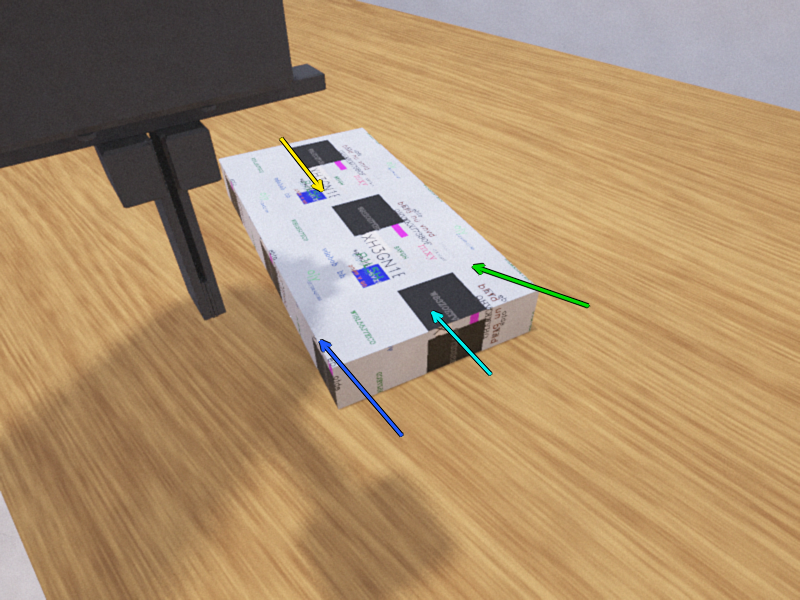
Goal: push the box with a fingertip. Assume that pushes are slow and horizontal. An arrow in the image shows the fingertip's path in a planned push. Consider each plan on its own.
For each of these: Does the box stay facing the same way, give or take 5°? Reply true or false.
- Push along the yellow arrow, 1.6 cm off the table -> true
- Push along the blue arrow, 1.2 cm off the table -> false
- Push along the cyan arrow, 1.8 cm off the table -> true
